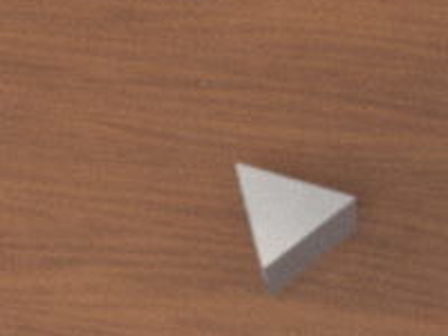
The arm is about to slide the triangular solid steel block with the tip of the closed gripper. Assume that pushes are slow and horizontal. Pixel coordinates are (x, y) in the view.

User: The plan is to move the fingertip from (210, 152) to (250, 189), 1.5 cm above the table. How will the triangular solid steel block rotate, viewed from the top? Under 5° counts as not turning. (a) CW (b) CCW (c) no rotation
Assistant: c
